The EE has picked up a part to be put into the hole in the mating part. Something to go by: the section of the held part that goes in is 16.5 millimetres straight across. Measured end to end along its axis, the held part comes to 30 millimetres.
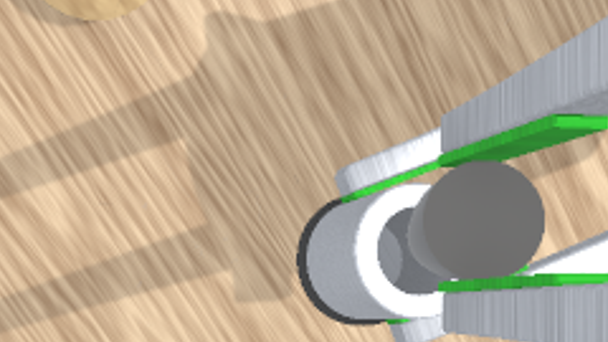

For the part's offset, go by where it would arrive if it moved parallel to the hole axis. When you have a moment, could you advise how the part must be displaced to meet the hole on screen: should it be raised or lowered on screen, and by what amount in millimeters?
Lowered, 2.0 mm

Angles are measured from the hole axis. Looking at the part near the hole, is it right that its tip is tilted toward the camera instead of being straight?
No

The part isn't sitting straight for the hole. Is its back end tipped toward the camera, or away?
Toward

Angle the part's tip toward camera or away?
toward

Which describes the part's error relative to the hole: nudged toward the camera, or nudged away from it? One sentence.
It's nudged toward the camera.
